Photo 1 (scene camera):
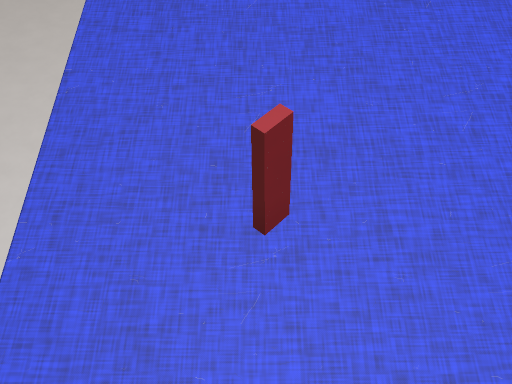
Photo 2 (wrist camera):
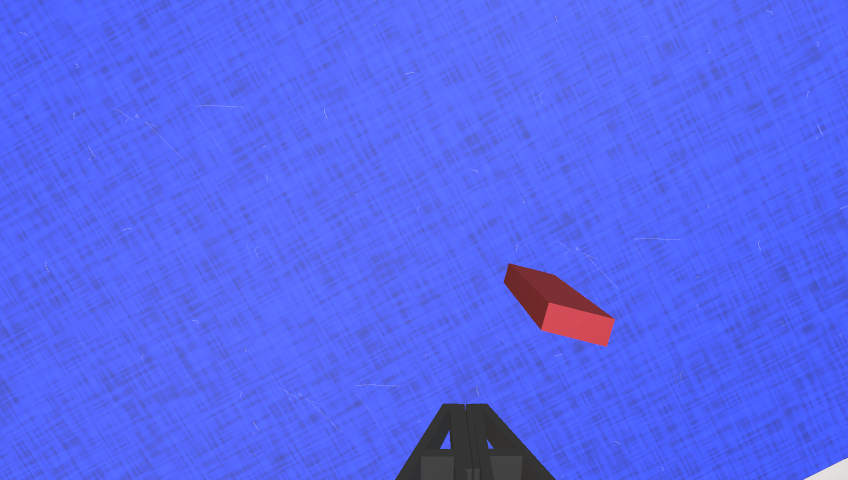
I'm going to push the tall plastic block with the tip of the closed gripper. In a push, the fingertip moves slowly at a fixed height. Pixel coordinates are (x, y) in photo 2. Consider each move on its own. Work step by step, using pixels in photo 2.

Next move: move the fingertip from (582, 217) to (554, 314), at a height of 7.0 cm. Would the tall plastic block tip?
Center of mass: (548, 297)
The push is 7.0 cm up, and the edge of the base is 0.6 cm past the center of mass.
Tipping takes table friction over about 0.1, and most tables have more.
Answer: Yes.

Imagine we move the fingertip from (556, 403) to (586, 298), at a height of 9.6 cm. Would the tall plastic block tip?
Center of mass: (548, 297)
The push is 9.6 cm up, and the edge of the base is 0.7 cm past the center of mass.
Tipping takes table friction over about 0.1, and most tables have more.
Answer: Yes
